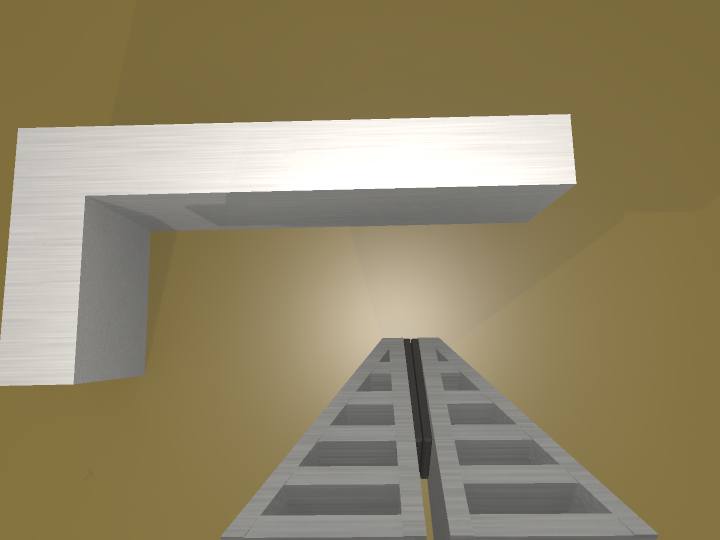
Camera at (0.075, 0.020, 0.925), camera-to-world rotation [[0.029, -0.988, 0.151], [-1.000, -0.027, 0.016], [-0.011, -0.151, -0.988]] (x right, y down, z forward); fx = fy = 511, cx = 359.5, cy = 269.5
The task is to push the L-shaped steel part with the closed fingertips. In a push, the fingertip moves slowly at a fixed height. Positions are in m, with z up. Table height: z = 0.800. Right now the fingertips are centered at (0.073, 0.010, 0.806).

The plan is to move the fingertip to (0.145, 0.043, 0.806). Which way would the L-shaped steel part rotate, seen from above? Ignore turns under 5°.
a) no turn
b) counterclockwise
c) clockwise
b

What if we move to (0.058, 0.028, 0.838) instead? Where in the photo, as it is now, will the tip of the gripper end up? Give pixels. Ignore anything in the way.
(310, 451)
